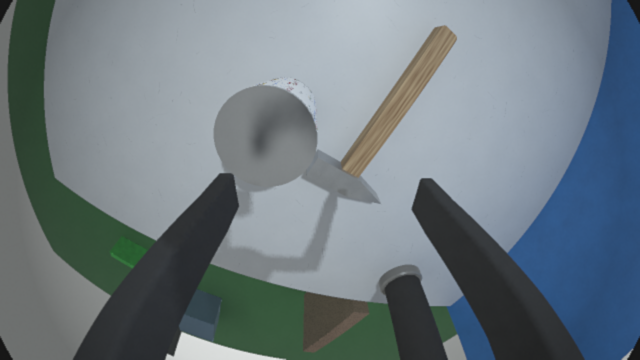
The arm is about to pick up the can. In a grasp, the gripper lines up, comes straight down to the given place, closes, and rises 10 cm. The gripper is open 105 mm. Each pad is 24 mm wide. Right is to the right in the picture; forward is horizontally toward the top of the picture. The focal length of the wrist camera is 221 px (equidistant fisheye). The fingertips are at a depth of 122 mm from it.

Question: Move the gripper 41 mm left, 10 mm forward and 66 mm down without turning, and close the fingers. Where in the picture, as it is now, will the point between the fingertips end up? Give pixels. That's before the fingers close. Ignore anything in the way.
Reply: [273, 139]

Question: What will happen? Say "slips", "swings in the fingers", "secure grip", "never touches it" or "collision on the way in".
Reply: secure grip

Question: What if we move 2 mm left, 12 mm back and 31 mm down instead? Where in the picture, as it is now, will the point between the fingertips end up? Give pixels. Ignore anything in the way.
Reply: [322, 184]

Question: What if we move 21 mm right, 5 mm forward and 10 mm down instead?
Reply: [362, 176]

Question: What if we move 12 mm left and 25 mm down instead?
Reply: [308, 173]

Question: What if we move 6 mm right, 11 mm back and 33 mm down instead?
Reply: [334, 181]

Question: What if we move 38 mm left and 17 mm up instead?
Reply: [253, 213]

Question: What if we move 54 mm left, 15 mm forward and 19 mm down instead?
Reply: [240, 156]

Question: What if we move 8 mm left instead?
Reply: [313, 194]

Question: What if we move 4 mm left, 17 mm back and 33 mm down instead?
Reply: [319, 188]
